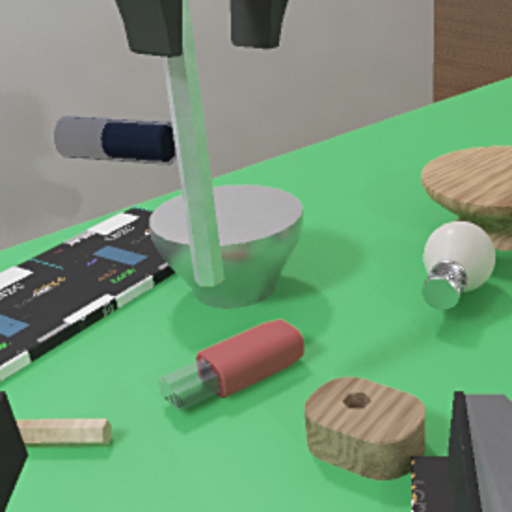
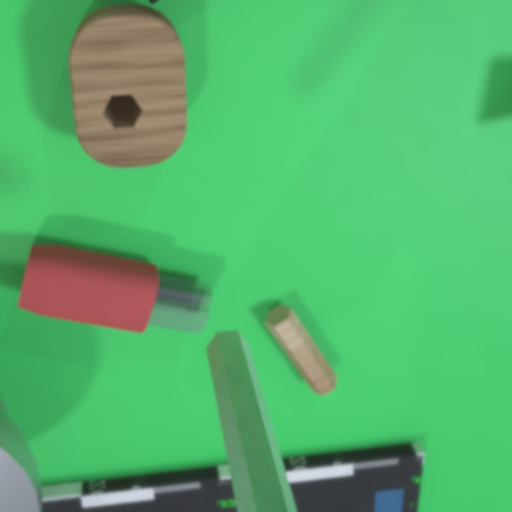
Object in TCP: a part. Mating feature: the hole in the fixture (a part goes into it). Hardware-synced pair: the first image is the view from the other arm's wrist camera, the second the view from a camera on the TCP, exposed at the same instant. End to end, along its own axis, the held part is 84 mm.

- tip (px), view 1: x=209, y=281
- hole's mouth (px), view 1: x=356, y=400
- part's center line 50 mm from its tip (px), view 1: x=185, y=100
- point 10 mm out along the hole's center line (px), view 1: x=355, y=371
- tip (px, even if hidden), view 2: x=227, y=344
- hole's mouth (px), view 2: x=122, y=111
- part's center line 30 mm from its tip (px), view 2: x=257, y=472
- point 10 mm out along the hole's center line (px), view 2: x=122, y=126
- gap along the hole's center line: 38.5 mm
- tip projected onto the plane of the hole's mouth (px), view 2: x=203, y=245
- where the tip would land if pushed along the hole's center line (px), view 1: x=225, y=396

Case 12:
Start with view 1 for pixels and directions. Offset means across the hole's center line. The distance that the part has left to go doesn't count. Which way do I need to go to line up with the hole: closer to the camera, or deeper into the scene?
Closer to the camera.

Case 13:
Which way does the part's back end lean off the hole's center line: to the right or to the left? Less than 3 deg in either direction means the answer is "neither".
neither

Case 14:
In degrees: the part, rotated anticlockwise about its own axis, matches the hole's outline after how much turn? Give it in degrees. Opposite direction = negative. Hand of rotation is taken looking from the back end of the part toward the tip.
0
